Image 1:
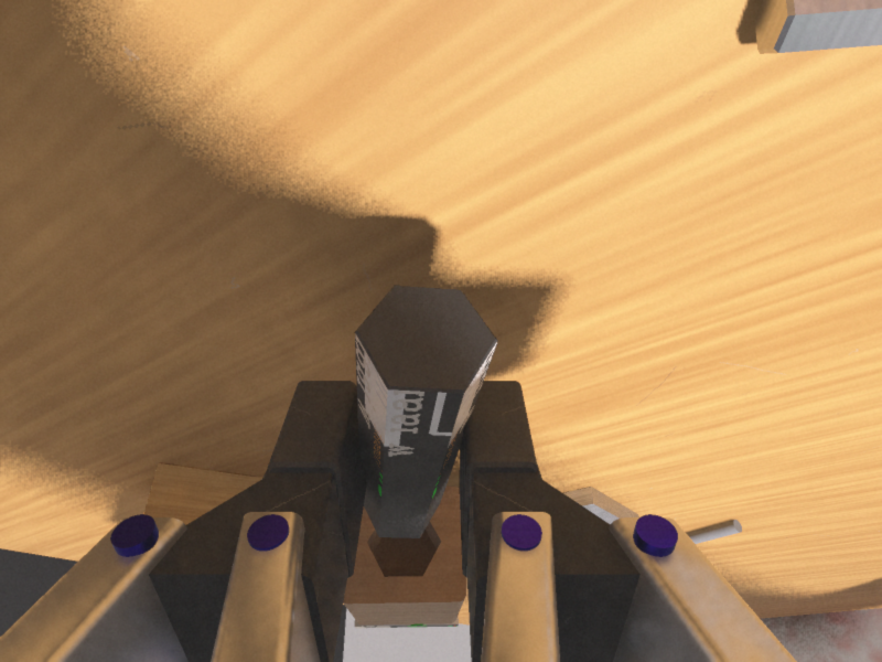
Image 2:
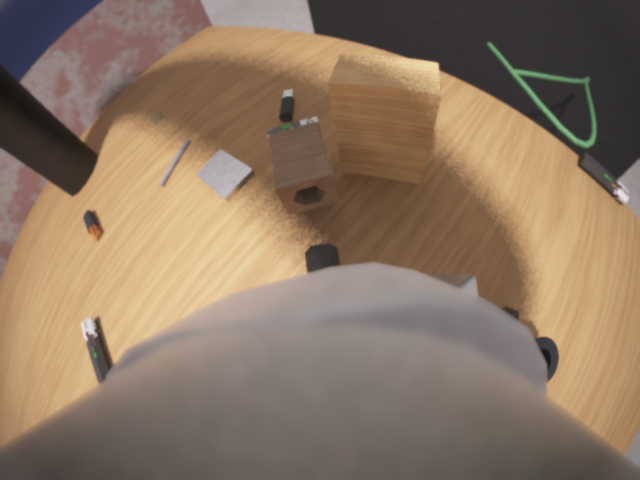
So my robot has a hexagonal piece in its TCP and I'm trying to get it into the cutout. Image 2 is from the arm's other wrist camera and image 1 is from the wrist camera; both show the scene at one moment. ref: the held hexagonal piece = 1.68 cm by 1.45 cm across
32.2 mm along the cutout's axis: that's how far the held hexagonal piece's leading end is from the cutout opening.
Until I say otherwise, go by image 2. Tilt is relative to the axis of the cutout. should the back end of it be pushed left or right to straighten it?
right
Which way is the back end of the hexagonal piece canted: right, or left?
It's canted left.
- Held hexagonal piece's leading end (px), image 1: x=400, y=502
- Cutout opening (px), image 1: x=404, y=541
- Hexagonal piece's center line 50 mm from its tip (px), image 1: x=417, y=394
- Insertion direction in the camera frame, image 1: [-0.03, 0.56, 0.82]
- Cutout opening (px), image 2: x=309, y=196
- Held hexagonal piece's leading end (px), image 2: x=320, y=249
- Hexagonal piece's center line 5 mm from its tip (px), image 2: x=322, y=258
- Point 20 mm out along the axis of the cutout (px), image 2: x=316, y=227
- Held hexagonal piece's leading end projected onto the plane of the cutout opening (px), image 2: x=309, y=196
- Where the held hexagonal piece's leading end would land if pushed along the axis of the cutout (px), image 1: x=404, y=540
